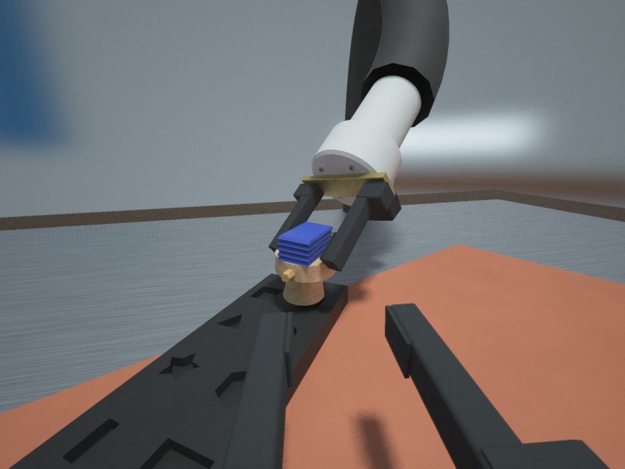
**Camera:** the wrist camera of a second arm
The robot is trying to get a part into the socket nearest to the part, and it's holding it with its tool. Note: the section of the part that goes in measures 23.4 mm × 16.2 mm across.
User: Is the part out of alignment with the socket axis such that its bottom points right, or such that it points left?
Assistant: left
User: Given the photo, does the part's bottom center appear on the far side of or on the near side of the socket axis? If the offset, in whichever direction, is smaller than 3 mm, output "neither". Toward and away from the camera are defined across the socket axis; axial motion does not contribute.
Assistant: neither
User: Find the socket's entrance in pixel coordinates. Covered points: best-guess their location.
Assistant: [311, 301]
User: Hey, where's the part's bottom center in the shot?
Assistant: [303, 300]
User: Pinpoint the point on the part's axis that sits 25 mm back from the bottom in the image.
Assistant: [305, 273]
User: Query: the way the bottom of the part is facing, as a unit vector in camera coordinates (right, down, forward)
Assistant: [-0.06, 0.95, 0.31]
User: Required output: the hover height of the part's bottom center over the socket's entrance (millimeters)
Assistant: 1.5
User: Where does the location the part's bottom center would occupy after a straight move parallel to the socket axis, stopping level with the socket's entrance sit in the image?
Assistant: [303, 301]
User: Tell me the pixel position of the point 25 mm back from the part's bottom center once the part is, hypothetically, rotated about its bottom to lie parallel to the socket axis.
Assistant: [302, 273]
